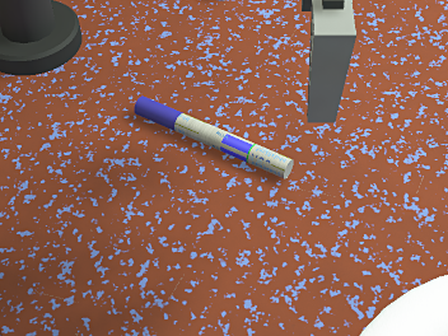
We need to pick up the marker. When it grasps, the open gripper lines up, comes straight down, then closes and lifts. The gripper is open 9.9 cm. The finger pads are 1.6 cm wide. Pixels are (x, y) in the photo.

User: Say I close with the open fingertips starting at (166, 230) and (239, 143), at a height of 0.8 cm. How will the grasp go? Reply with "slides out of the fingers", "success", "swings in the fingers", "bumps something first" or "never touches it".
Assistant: bumps something first
